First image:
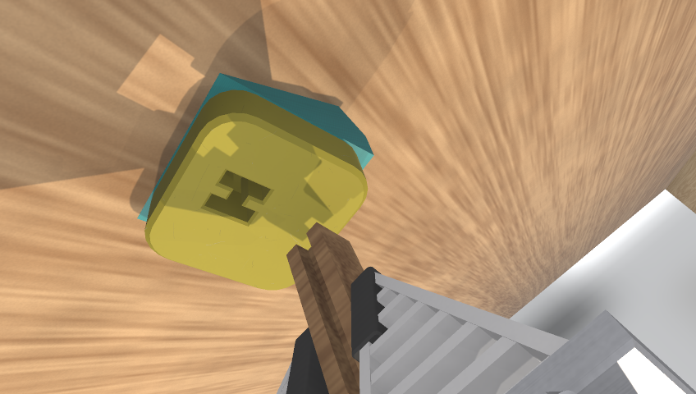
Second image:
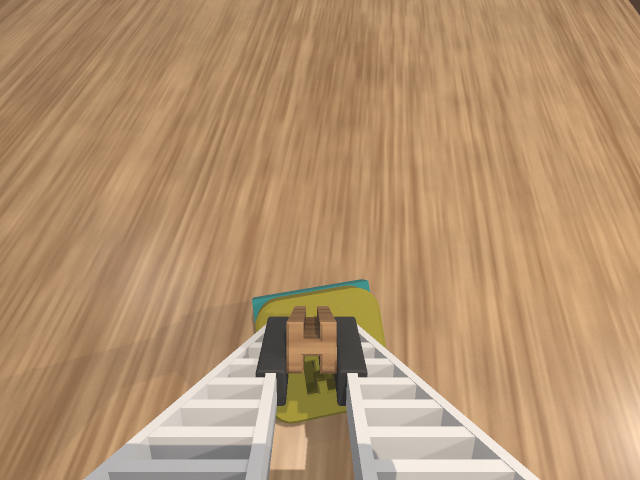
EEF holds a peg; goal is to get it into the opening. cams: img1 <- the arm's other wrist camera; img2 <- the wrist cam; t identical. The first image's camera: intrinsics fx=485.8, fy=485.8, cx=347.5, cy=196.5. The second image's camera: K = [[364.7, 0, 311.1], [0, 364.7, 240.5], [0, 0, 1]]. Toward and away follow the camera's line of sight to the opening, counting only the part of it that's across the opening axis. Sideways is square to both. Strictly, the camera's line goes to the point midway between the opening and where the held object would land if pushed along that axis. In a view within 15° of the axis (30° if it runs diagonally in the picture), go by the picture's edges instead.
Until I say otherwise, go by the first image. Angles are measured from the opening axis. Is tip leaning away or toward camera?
away
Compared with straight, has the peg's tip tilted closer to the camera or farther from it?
Farther from the camera.
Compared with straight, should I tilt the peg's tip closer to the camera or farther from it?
Closer to the camera.
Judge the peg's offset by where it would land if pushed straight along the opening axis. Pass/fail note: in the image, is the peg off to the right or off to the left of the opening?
Off to the right
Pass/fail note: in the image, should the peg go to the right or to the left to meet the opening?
To the left
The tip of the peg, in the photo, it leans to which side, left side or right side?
left
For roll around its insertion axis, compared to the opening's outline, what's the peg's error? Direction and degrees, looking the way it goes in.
Clockwise 9°
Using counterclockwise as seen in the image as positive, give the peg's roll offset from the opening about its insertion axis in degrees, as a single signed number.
-9
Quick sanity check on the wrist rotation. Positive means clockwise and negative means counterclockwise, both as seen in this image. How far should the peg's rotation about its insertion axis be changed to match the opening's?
-9°
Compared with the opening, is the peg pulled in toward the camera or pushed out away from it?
Pushed out
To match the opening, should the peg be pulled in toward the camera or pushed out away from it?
Pulled in
